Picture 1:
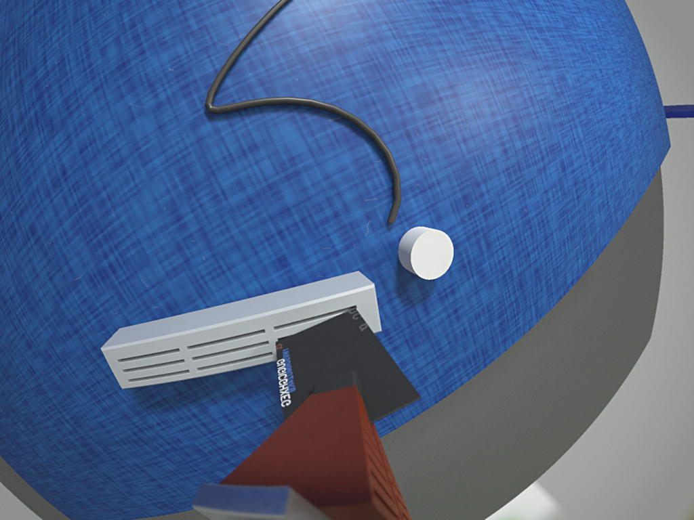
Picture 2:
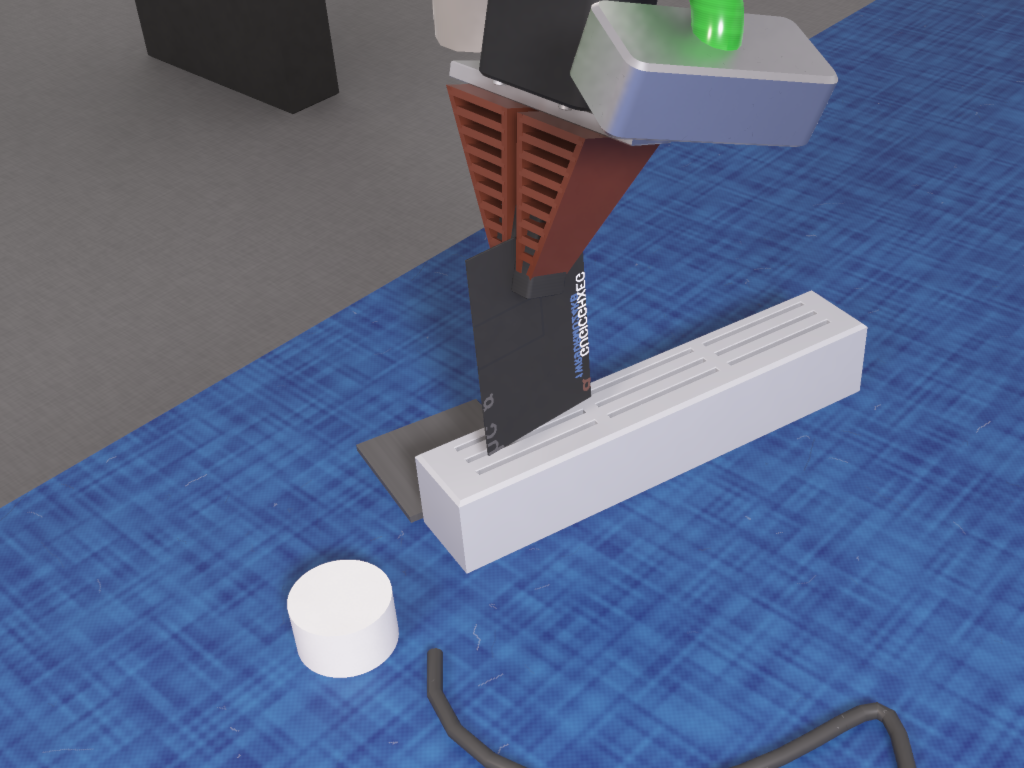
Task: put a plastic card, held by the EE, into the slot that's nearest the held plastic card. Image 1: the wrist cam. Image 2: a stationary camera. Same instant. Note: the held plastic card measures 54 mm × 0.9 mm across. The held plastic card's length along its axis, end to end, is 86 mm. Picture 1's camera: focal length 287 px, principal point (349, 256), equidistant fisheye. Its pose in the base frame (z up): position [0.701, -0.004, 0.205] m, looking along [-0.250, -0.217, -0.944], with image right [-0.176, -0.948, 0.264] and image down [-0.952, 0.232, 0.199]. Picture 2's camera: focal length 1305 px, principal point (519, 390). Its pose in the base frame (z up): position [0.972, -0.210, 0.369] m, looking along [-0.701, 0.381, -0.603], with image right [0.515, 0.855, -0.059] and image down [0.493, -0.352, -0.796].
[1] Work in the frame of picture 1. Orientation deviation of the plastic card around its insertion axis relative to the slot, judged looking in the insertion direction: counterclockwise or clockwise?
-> counterclockwise
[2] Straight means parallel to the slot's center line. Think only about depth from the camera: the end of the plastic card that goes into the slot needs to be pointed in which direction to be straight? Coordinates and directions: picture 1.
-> Away from the camera
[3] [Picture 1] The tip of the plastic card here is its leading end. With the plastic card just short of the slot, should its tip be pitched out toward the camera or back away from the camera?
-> Back away from the camera
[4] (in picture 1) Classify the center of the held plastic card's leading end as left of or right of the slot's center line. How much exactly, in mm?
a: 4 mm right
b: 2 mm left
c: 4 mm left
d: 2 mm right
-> b
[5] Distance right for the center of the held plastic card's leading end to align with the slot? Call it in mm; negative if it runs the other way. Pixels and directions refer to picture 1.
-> 2
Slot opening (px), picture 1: (315, 318)
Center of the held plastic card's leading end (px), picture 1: (315, 325)
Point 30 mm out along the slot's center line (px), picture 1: (324, 339)
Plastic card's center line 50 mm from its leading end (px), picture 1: (333, 374)
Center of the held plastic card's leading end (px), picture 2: (540, 425)
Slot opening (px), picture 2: (538, 446)
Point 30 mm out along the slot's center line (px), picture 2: (534, 386)
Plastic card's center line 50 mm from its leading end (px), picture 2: (531, 317)
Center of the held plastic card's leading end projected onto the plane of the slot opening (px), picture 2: (542, 444)
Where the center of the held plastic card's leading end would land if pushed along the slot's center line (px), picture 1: (313, 319)
